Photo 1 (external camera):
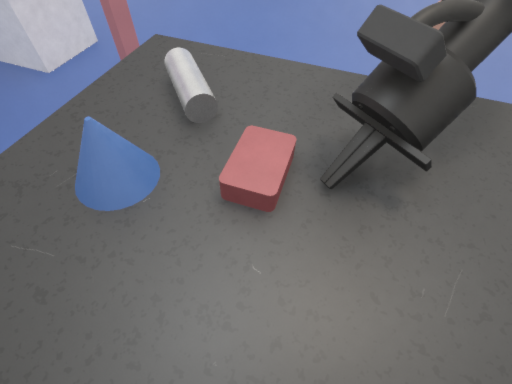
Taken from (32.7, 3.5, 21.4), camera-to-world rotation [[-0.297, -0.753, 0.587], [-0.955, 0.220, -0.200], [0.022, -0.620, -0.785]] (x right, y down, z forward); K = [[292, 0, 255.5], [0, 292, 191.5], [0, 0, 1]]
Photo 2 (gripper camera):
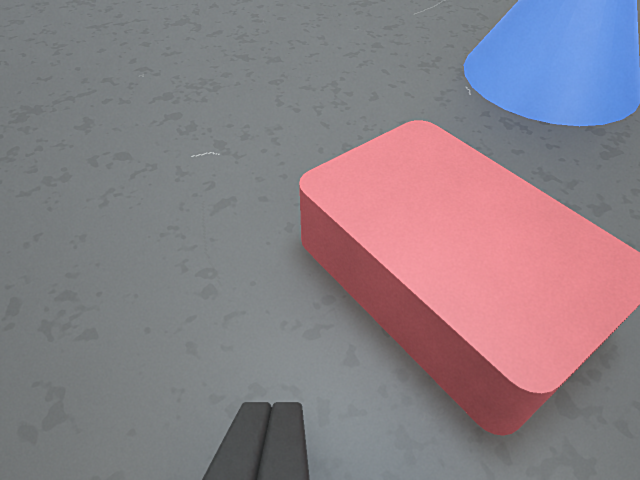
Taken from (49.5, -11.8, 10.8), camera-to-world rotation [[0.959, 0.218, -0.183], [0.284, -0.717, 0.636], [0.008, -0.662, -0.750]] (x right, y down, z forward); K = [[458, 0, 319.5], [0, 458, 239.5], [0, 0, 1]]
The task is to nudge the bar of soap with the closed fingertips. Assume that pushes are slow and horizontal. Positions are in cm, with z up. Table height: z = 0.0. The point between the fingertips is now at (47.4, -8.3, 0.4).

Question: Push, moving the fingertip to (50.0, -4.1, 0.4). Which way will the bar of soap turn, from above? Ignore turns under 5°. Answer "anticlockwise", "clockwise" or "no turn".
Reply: no turn

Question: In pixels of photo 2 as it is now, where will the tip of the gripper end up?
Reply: (414, 294)

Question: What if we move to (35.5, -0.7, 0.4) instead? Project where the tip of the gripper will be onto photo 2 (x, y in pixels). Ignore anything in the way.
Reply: (48, 131)
